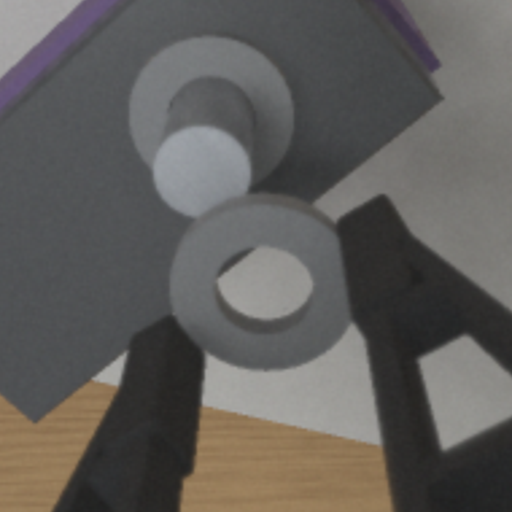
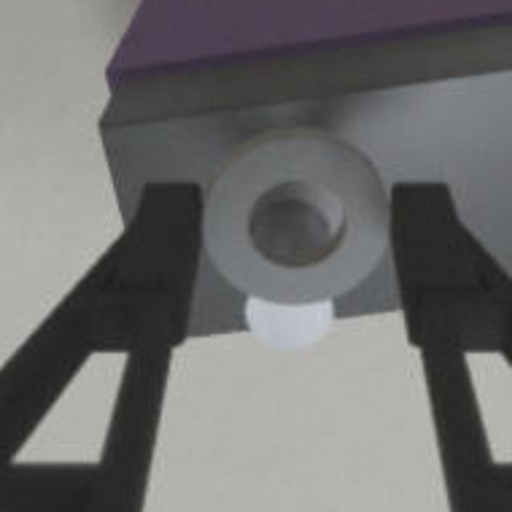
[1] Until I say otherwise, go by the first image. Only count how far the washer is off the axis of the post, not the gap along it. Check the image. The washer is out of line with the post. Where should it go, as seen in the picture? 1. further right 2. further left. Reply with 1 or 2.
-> 2
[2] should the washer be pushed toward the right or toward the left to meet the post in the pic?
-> toward the left
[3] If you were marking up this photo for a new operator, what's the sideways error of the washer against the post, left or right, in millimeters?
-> Right, 10.3 mm
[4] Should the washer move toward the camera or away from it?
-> toward
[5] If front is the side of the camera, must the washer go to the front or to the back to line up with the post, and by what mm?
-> To the front, 15.2 mm.
